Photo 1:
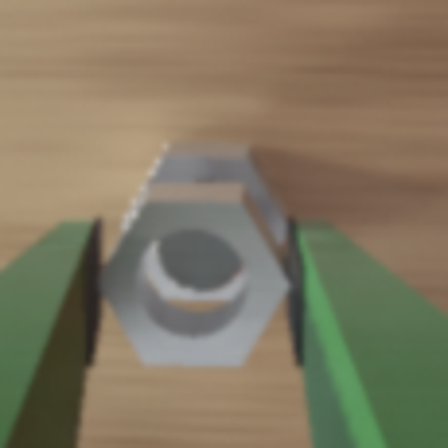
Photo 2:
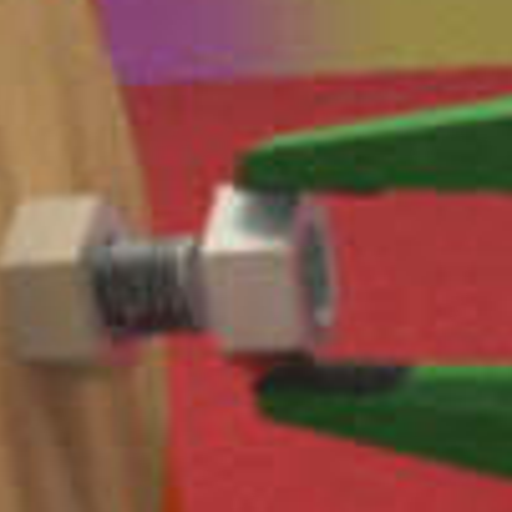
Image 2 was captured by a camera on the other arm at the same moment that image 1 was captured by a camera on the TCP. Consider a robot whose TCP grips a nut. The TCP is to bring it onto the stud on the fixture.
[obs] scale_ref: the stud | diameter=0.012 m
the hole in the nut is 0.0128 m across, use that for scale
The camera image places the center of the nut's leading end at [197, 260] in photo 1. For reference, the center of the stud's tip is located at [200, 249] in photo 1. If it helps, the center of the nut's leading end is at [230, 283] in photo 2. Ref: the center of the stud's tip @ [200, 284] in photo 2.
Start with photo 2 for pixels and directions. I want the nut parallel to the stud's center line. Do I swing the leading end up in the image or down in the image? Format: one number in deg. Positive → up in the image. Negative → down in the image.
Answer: 0
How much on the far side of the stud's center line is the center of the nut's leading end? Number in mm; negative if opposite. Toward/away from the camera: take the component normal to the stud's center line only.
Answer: 0
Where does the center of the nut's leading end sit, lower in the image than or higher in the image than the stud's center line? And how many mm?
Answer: 0 mm
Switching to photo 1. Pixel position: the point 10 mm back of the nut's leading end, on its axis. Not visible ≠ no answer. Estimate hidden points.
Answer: [192, 283]
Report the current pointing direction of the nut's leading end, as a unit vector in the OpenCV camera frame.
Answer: [0.06, -0.12, 0.99]
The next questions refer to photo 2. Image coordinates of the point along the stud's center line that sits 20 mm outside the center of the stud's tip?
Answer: [365, 275]
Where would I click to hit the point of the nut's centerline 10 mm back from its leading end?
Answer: [313, 278]
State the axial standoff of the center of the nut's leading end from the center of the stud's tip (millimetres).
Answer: 4
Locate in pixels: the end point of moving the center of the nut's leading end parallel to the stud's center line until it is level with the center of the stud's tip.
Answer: [199, 284]
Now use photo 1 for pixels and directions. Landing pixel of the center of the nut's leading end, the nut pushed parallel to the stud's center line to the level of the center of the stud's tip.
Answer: [199, 251]
